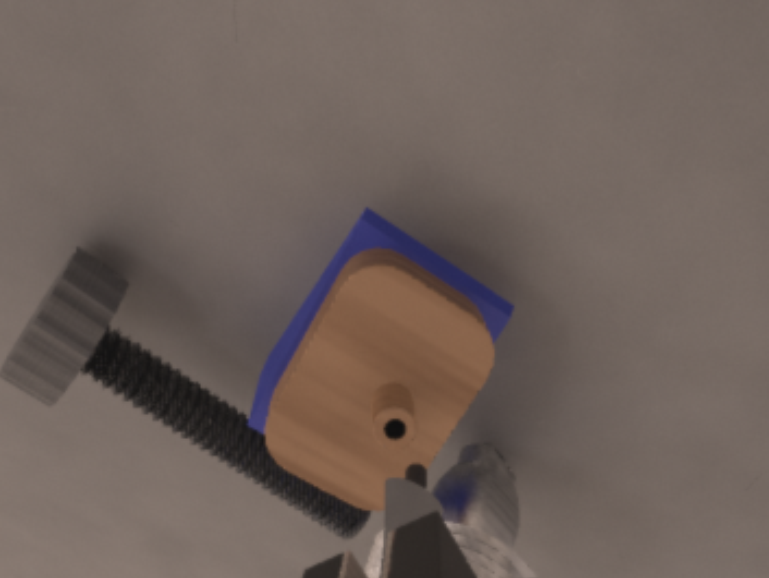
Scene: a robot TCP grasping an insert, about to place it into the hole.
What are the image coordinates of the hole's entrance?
(395, 429)

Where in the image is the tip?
(416, 472)

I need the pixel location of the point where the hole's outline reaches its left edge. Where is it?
(383, 430)

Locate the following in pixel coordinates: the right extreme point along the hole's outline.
(406, 428)

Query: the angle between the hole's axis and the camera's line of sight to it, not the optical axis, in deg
21.5°

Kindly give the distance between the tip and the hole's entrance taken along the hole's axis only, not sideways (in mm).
25 mm

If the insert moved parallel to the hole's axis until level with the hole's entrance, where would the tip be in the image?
(409, 423)

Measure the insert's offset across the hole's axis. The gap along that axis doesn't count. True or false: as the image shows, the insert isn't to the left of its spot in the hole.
True

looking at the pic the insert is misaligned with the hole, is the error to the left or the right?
to the right

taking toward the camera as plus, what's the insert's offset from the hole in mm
+1 mm

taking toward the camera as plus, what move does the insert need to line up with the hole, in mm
-1 mm
